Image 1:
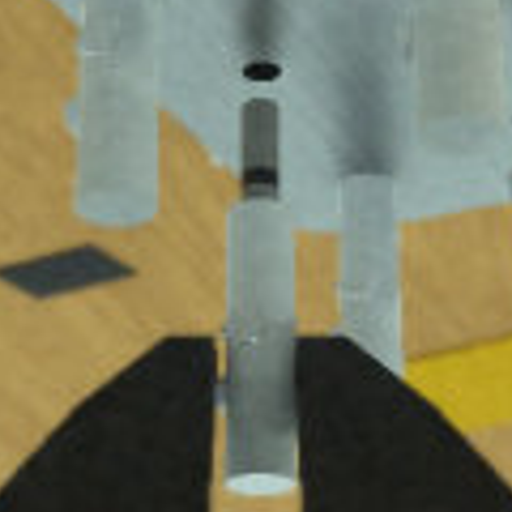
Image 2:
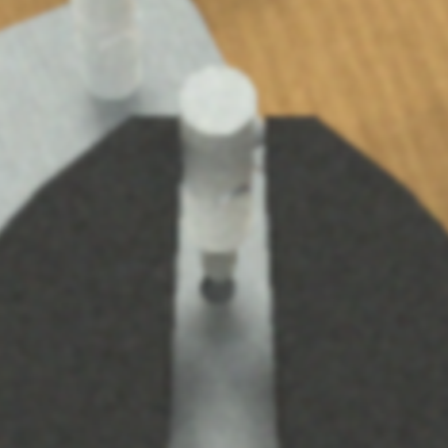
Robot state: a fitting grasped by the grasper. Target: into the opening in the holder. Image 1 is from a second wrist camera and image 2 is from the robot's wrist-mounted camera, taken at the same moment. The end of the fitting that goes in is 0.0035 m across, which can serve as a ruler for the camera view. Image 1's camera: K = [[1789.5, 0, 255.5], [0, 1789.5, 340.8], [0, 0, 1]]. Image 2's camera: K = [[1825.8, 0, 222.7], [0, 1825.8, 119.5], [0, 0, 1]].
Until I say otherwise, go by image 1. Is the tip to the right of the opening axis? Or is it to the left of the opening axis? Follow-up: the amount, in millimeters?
0.1 mm left

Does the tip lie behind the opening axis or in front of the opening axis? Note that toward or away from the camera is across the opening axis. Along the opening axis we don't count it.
behind

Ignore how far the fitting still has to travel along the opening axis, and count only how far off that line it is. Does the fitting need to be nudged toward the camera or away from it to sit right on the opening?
Toward it

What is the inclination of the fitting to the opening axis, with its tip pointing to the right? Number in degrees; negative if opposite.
+0.2
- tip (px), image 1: x=260, y=106
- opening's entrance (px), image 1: x=261, y=71
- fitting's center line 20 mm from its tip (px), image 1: x=260, y=302
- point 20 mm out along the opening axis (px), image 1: x=262, y=265
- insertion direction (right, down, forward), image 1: [0.00, -0.93, 0.37]
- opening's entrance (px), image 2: x=217, y=287
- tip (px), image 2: x=218, y=265
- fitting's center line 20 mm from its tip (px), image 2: x=218, y=184
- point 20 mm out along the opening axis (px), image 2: x=216, y=211
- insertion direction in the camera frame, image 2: [0.00, 0.43, 0.90]
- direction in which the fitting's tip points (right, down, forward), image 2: [0.00, 0.44, 0.90]
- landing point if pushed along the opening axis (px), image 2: x=219, y=276
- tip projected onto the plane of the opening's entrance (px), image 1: x=260, y=78

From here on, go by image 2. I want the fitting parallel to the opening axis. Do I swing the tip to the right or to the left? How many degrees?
0.2° right
